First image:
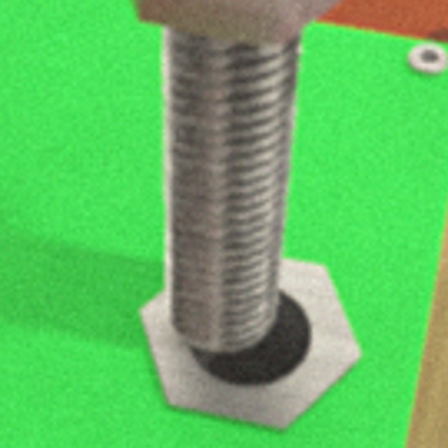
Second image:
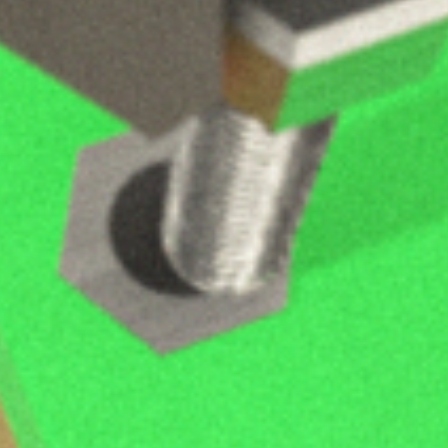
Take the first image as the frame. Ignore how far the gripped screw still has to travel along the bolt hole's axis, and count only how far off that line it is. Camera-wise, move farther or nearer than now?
Nearer

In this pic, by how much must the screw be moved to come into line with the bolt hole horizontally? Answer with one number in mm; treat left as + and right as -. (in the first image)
-3.1 mm

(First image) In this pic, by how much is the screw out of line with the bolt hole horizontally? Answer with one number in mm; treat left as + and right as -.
+3.1 mm
